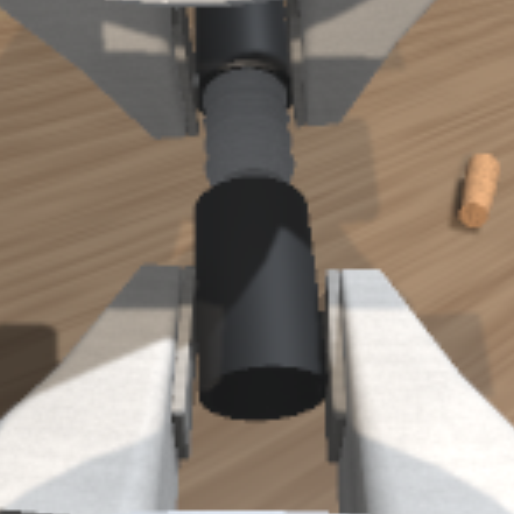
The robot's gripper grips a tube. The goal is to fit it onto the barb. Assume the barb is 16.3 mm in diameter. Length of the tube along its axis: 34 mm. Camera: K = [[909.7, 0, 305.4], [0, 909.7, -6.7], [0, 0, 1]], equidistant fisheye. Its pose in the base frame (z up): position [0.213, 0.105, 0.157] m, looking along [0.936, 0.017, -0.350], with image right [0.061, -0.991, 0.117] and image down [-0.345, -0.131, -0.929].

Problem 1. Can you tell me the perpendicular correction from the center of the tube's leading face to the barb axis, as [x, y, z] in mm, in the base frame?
[1.1, -0.7, -2.7]
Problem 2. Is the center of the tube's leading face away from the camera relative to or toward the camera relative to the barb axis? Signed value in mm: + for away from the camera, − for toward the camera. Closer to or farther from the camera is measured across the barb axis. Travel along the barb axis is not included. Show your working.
Leading end at [250, 210], barb at [251, 191]
Gap along the axis ≈ 6.5 mm
Pushed straight on, it lands at [248, 180]
Its miss has a component of 10.5 px toward the camera
Scale that way ≈ 3.52 px/mm
Offset = 10.5 / 3.52 = 3.0 mm
Answer: -3.0
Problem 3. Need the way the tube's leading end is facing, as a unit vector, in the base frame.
[0.93, 0.19, 0.31]
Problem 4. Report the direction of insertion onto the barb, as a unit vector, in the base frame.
[0.93, 0.19, 0.31]
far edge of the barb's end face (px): [253, 212]
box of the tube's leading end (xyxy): [193, 175, 307, 242]
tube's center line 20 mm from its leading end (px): [258, 312]
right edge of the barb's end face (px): [287, 188]
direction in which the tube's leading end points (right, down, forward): [-0.10, -0.64, 0.76]
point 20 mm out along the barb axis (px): [258, 287]
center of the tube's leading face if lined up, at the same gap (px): [253, 220]
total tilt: 0°
